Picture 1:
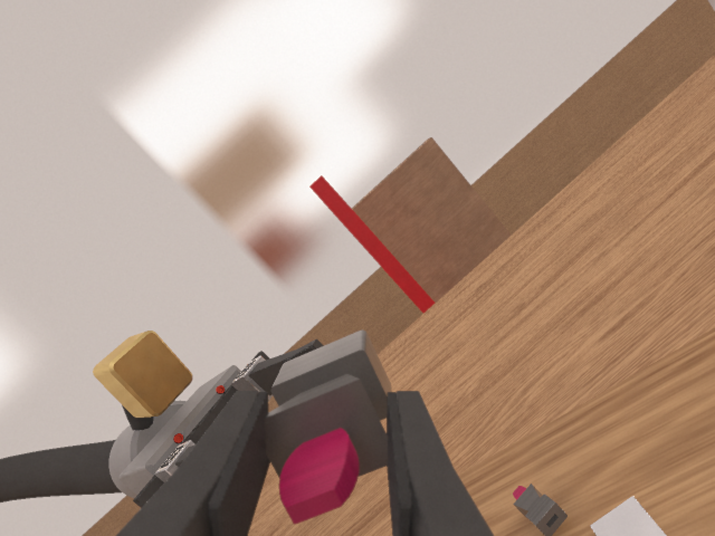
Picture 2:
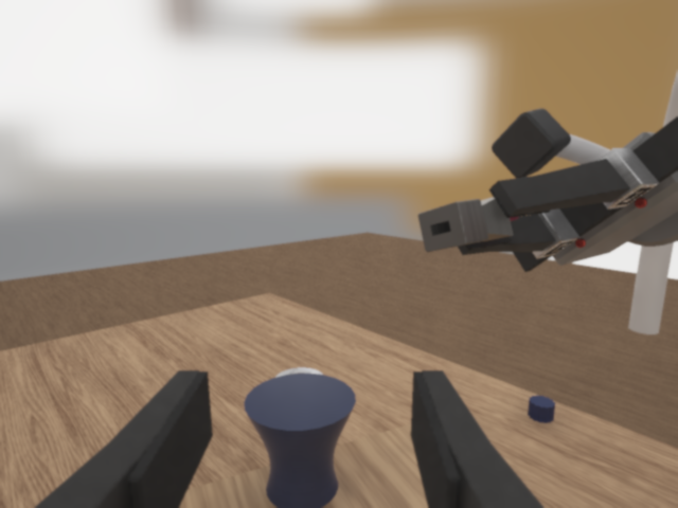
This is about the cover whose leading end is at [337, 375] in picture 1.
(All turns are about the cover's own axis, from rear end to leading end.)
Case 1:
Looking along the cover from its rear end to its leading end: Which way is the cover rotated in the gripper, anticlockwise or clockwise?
anticlockwise

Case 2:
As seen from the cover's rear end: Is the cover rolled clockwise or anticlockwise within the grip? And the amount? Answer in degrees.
anticlockwise, 24.4°

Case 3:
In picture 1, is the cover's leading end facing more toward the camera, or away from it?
away

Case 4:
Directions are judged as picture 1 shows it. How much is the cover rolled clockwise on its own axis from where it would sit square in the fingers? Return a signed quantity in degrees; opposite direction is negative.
-24.4
